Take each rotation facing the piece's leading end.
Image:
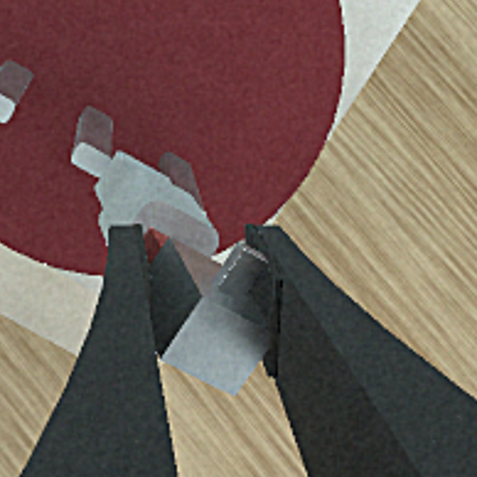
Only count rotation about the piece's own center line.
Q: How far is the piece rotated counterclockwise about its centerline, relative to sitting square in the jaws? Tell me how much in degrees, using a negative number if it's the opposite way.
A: 32
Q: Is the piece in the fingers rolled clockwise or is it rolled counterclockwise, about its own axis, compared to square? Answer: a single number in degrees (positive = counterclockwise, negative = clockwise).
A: 32
